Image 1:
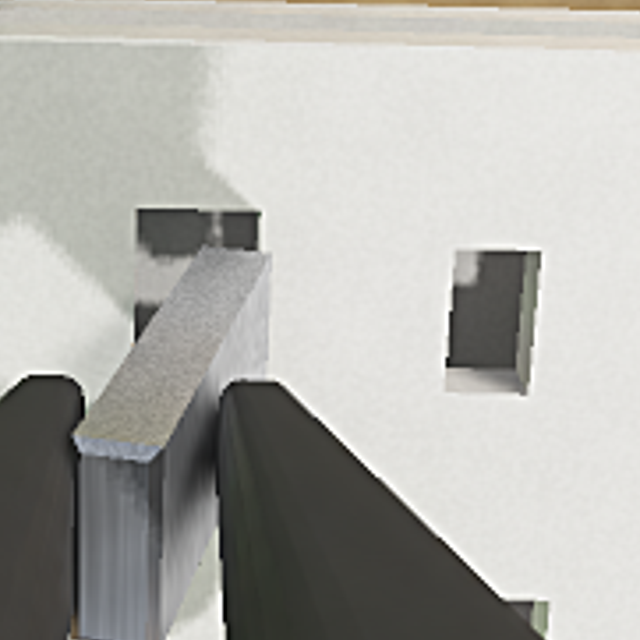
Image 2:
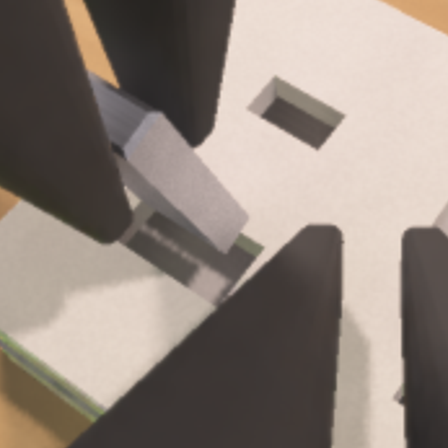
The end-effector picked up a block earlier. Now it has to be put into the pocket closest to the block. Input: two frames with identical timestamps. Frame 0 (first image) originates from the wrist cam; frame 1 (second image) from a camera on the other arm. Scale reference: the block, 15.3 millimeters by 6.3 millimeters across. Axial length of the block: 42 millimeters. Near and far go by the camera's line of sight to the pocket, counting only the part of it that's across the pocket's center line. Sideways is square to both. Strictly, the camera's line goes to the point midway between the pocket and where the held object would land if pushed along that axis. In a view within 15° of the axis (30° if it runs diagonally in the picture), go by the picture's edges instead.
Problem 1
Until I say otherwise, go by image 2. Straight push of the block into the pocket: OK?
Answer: No. Swing the block's rear end 11 degrees to the right and 8 degrees away from the viewer, pivoting on its tip. Shift the block 3 mm to the left and 2 mm toward the viewer. Then slide it straight in.
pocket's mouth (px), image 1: (195, 314)
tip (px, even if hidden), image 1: (236, 327)
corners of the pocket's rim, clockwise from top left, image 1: (136, 207), (261, 211), (251, 417), (131, 414)
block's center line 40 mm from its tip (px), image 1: (120, 538)
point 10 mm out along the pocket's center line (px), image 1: (197, 356)
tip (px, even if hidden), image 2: (197, 211)
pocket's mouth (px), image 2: (186, 241)
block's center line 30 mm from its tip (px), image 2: (126, 139)
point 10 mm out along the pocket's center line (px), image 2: (176, 209)
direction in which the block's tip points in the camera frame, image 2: [0.14, 0.40, 0.91]
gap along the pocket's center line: 4 mm
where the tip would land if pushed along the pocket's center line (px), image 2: (201, 222)
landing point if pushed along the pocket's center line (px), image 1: (234, 312)
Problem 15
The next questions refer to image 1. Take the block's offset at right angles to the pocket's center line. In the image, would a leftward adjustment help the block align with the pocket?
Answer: Yes
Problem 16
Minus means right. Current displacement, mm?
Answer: -4 mm
